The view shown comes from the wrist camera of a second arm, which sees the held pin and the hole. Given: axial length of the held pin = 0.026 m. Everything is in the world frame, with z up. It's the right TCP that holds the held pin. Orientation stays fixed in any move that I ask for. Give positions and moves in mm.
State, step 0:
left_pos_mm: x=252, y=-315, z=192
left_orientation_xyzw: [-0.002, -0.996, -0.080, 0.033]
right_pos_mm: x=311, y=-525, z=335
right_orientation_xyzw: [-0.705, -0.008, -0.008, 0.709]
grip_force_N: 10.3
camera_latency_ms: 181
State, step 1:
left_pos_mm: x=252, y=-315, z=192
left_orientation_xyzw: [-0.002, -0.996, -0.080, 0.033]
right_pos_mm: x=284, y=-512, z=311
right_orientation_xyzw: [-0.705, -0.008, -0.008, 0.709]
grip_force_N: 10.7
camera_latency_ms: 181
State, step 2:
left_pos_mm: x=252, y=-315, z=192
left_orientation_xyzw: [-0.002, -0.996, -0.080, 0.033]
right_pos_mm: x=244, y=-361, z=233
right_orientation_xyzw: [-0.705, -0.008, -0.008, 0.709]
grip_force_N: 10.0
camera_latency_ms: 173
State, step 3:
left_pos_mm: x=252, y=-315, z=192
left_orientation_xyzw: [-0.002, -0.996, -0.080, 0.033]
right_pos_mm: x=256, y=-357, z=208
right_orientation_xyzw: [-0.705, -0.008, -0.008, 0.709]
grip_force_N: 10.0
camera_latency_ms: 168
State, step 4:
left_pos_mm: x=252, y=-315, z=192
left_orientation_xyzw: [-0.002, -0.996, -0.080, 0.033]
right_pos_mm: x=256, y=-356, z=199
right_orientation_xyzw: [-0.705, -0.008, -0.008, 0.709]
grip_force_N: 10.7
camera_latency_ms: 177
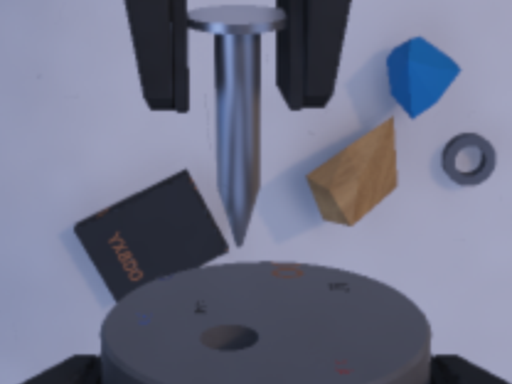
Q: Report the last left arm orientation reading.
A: [-0.002, -0.996, -0.080, 0.033]

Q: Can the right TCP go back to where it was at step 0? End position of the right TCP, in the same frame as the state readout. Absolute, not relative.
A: x=311, y=-525, z=335

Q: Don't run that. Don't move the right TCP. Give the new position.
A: x=256, y=-356, z=199
